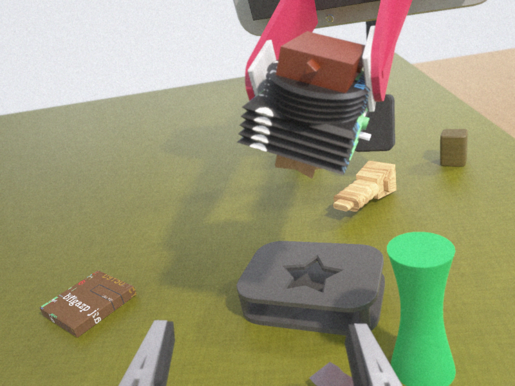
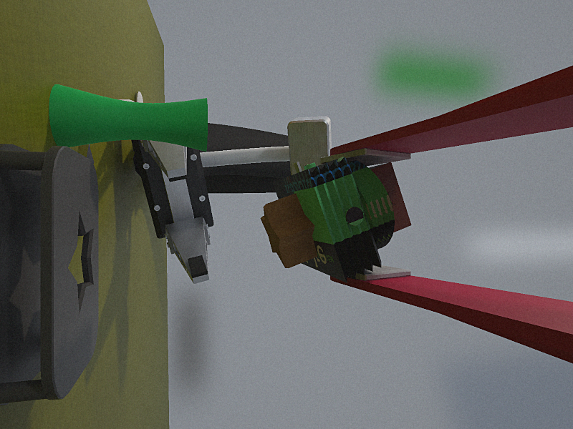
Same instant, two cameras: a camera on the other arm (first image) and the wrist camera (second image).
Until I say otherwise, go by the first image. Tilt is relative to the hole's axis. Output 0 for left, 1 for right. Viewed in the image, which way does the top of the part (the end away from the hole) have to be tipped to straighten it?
0
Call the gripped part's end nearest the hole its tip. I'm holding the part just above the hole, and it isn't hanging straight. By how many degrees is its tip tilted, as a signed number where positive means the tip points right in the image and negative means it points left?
-18.8°
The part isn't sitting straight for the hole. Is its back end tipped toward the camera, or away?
Toward
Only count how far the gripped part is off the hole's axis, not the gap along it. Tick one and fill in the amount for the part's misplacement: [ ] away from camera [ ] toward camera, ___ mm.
Toward camera, 11.0 mm
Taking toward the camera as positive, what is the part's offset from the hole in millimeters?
11.0 mm
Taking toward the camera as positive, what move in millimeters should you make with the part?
-11.0 mm
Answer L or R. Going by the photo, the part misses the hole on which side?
R
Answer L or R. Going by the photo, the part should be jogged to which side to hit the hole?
L
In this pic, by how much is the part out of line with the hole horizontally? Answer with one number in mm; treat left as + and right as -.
-3.1 mm
